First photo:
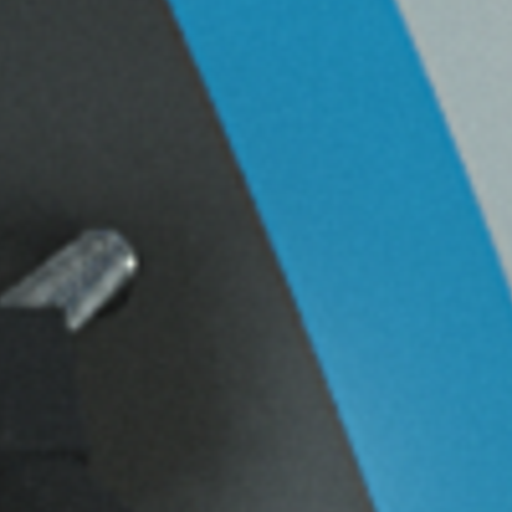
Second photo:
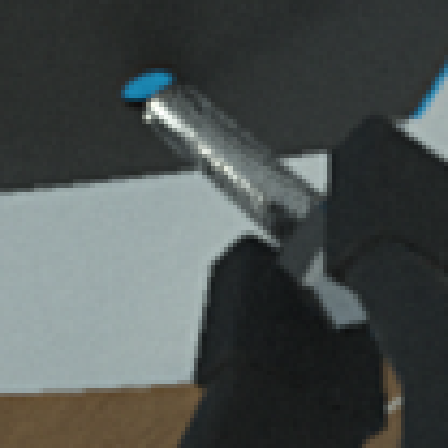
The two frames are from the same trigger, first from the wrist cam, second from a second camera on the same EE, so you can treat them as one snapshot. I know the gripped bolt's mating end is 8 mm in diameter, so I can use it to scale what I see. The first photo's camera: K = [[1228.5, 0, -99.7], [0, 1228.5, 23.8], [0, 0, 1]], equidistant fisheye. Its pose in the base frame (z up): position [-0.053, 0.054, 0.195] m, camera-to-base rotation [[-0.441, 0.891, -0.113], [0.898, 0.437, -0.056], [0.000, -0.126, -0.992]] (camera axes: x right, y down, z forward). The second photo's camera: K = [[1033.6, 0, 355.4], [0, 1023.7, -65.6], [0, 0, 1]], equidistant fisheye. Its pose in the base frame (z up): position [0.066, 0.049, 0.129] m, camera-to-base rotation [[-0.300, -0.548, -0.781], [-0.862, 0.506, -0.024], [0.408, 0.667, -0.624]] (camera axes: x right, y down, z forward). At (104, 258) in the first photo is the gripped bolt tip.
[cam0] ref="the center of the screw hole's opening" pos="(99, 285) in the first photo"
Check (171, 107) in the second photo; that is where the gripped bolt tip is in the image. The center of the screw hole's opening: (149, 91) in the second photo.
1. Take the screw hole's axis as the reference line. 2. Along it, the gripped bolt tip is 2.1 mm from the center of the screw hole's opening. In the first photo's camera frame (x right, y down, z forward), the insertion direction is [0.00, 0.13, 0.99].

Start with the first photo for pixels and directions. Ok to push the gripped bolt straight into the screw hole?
No. Tilt the gripped bolt's back end 29° to the right and 13° toward the top of the picture, pivoting on its leading end. Move the gripped bolt 3 mm toward the bottom of the picture. Then push it straight in.
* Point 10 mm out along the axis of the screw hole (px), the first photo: (112, 292)
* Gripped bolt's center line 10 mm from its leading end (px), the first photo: (75, 283)
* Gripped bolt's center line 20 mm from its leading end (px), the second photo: (225, 155)
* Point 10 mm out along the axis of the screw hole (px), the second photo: (170, 145)
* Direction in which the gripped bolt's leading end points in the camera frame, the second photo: [-0.50, -0.17, 0.85]
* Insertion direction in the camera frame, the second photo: [-0.41, -0.67, 0.62]
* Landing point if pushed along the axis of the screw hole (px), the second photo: (167, 97)
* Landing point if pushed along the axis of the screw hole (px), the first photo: (101, 257)
